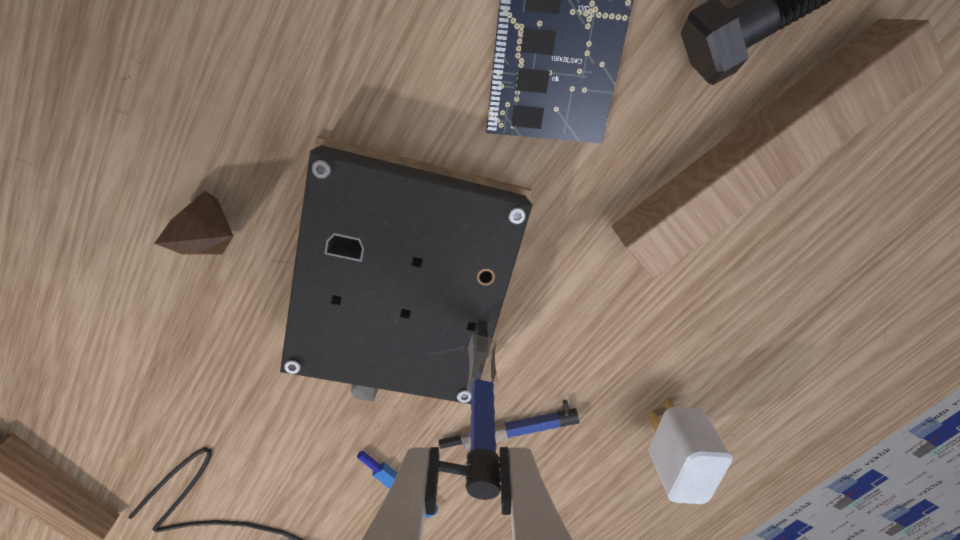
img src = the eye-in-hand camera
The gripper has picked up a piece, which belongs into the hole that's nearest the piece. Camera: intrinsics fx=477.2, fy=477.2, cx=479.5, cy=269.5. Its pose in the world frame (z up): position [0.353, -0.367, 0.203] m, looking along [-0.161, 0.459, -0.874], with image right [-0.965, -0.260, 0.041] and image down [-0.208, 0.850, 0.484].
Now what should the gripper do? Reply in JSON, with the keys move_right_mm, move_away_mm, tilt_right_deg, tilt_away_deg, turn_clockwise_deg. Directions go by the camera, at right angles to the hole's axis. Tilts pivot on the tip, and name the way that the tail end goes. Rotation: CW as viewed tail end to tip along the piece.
{"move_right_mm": -4.6, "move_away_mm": 1.7, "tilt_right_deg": 5, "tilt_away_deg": -6, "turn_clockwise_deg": 0}

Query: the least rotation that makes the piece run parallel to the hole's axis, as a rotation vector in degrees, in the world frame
[7, -3, 0]

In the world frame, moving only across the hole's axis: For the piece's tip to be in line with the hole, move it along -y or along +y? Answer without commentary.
+y

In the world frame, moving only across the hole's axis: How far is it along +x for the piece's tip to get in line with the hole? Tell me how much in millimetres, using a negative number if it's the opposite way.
+3.6

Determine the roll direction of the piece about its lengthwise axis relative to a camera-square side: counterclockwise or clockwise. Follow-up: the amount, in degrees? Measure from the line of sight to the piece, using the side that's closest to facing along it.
Can't tell exactly from this view: probably between 40° clockwise and 9° clockwise. A closer look or another angle would help.

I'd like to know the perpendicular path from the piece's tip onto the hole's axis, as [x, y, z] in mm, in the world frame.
[3.6, 3.3, 0.5]

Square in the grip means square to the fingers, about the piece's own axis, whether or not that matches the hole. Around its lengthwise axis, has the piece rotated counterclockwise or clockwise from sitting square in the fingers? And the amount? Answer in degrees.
Hard to tell from this view: somewhere between 31° clockwise and 1° clockwise. I'd look again from closer, or from another side.
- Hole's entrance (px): [471, 326]
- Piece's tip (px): [482, 323]
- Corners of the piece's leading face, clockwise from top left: [478, 319], [487, 321], [485, 328], [476, 326]
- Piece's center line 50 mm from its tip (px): [482, 405]
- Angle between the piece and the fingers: 0°
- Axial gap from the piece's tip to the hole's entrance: 2.0 mm
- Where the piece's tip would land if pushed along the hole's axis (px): [481, 321]
